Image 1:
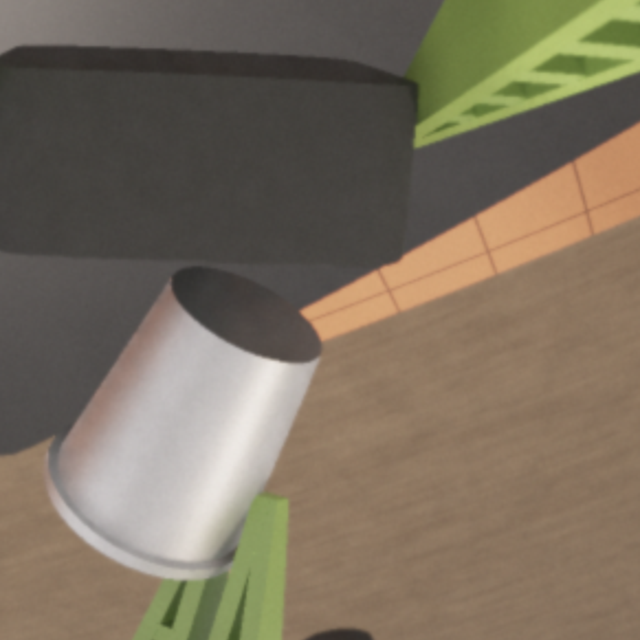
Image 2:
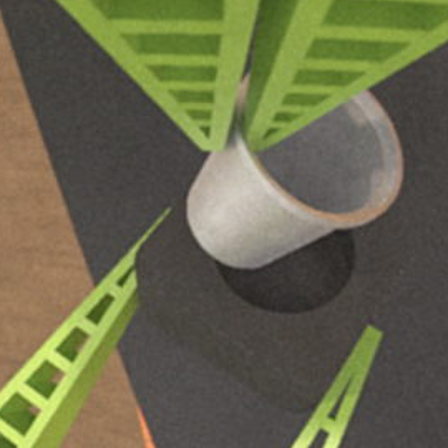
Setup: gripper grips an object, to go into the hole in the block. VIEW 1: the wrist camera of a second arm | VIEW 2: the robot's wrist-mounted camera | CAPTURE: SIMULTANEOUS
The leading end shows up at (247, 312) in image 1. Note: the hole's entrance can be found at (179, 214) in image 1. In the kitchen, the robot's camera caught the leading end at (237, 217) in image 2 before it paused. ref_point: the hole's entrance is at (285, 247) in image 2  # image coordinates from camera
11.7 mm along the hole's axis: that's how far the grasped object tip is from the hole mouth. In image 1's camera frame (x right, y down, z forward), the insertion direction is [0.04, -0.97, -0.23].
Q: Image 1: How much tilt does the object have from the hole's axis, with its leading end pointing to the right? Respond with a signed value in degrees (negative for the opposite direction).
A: +21
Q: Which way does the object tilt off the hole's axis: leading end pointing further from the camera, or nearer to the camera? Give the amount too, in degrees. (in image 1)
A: 8° nearer
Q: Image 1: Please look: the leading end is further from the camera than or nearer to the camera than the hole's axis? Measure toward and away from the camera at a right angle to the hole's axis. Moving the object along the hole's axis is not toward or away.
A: Nearer
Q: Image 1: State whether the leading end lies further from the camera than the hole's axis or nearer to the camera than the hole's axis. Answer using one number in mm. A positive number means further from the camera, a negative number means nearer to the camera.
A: -4.9
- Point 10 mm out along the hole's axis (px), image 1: (175, 285)
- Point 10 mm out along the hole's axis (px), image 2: (290, 224)
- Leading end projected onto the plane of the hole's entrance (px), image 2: (234, 244)
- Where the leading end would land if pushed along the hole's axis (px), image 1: (254, 227)
